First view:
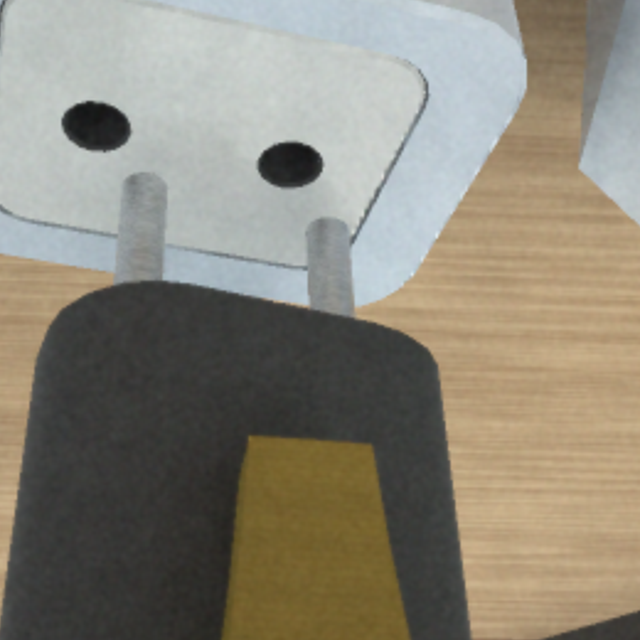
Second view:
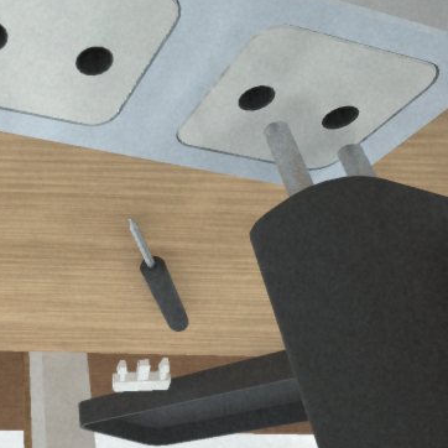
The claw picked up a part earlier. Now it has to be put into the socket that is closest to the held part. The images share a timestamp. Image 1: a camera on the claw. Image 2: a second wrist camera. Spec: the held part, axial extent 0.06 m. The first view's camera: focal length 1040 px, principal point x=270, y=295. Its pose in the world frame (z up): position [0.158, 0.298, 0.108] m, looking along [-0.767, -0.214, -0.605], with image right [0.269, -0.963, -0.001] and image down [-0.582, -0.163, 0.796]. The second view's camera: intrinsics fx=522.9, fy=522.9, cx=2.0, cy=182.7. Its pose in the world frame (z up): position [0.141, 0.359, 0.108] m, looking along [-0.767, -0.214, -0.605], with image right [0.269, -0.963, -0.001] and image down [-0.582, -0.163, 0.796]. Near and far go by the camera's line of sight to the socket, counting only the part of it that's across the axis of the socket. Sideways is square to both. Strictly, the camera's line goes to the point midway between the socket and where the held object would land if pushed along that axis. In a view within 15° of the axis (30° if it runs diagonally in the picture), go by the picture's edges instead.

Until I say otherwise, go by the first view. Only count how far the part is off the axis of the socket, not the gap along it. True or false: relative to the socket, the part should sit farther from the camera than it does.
False

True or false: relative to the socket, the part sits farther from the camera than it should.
True
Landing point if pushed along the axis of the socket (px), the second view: x=307, y=127

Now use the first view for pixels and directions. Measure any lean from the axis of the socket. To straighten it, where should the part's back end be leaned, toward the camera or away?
It should be leaned toward the camera.
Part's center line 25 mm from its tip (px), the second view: x=365, y=252
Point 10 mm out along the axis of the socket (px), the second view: x=318, y=148
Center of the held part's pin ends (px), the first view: x=238, y=206
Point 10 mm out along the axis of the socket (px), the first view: x=190, y=225

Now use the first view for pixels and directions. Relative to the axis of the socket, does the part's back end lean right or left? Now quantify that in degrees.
0.9 deg right
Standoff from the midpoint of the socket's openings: 2.8 mm
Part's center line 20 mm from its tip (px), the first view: x=237, y=381

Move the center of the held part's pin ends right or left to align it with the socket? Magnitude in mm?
4.5 mm left

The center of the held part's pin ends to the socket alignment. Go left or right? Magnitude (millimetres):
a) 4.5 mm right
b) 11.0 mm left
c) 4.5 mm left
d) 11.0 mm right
c
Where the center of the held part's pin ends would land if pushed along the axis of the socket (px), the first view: x=239, y=185

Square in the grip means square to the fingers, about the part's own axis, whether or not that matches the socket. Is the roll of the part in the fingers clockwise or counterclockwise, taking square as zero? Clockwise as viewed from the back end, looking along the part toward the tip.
Clockwise
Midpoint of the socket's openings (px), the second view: x=299, y=108
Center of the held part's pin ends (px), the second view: x=312, y=138

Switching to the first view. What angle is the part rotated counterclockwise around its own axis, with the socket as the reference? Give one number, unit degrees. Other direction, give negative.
-5.5
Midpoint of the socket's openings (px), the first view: x=195, y=146

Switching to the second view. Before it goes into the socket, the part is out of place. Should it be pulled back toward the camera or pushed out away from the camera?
Pulled back
